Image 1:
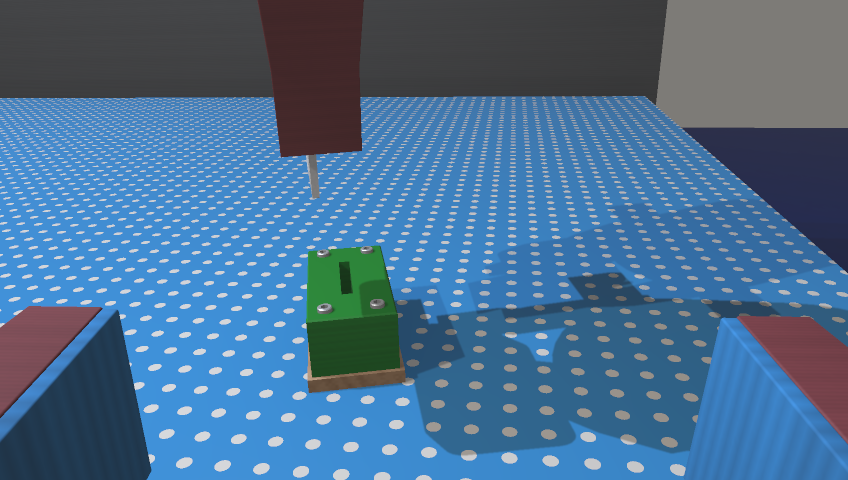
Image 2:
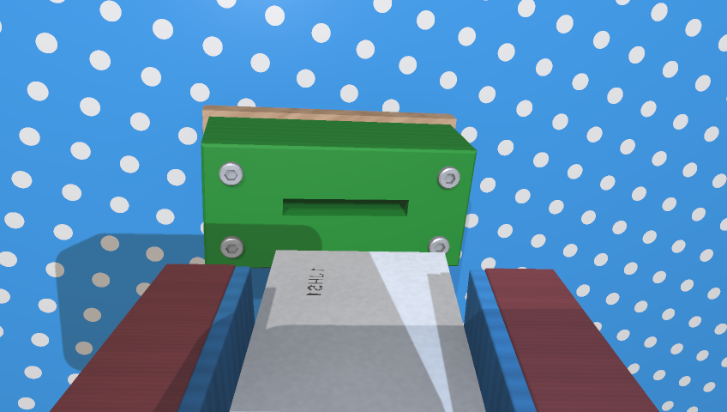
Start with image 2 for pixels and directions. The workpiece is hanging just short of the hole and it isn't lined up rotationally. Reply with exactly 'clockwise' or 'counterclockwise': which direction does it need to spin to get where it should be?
clockwise
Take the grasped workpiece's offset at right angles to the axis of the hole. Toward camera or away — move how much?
8 mm away from the camera.
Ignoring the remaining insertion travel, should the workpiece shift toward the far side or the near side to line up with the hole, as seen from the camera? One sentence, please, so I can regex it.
It should shift toward the far side.
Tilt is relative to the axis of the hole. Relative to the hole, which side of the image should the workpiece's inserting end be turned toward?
Left
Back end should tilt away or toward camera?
away
